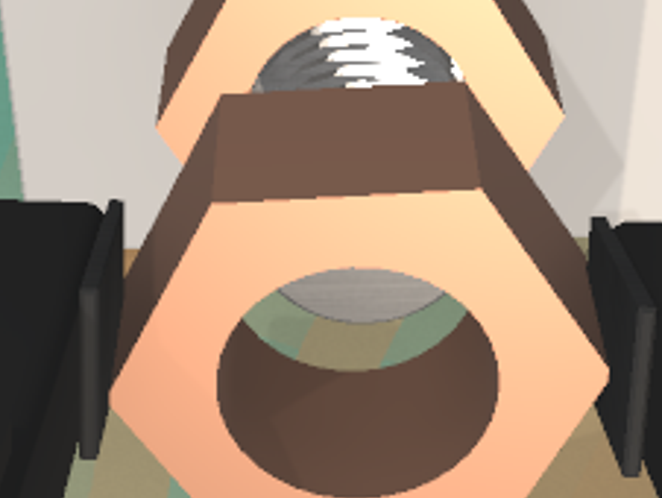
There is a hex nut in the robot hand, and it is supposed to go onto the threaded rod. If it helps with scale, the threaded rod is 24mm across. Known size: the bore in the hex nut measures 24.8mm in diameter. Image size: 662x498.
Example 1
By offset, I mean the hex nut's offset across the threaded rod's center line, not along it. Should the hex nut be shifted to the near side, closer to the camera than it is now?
Yes
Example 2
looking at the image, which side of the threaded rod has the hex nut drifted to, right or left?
left
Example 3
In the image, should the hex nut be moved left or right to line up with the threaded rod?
Right
